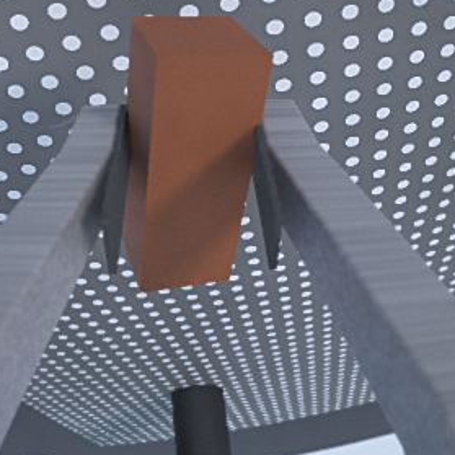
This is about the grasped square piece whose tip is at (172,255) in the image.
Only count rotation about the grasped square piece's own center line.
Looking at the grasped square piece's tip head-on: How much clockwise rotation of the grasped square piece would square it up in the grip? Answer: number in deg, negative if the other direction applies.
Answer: -16.2

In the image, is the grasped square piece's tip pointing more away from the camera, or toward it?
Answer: Away
